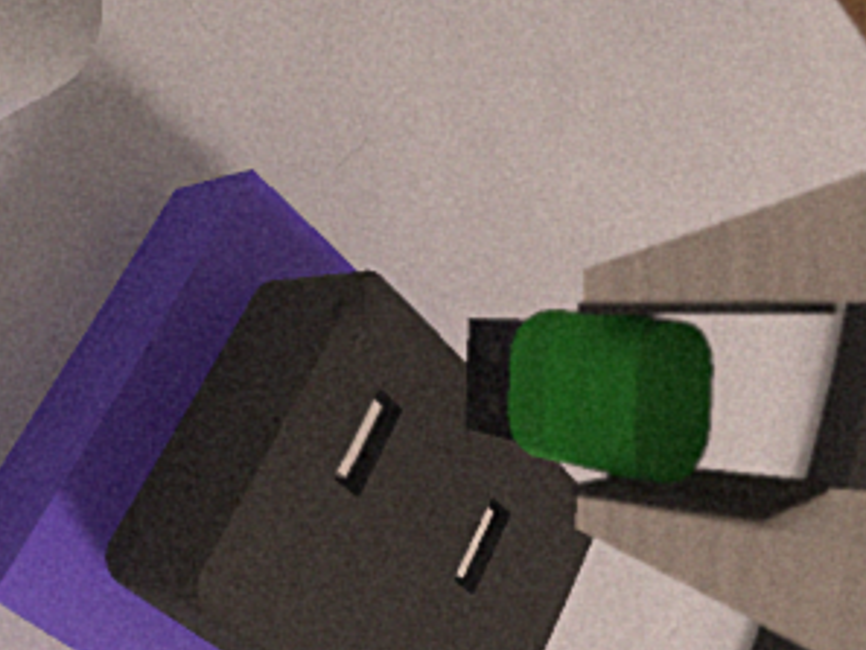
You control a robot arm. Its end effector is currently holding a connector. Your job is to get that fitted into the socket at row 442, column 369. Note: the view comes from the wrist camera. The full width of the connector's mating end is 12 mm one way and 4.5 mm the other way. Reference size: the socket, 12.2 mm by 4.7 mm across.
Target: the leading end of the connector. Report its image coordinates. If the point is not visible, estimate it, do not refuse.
[482, 373]
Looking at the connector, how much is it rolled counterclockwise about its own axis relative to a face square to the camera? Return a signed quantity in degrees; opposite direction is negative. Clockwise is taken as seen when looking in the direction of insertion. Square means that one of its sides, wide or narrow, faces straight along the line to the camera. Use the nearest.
9
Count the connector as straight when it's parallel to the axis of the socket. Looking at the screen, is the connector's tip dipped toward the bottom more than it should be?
No
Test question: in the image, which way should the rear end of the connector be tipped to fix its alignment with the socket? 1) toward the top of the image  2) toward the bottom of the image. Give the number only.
1
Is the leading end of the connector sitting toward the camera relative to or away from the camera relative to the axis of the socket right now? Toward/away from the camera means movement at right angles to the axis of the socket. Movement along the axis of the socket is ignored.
Away
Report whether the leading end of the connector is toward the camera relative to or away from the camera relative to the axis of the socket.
Away
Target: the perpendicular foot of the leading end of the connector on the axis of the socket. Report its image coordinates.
[453, 450]
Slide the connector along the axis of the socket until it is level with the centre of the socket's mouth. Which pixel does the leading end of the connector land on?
[398, 372]
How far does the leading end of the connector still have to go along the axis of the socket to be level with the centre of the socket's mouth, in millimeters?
13.4 mm
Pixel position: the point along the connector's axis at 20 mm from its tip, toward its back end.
[597, 390]
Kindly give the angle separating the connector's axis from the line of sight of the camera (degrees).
34
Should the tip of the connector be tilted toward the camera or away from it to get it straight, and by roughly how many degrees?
Toward the camera, 15°
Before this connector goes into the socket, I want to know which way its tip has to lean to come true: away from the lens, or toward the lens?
Toward the lens
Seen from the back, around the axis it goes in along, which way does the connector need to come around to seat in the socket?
Clockwise
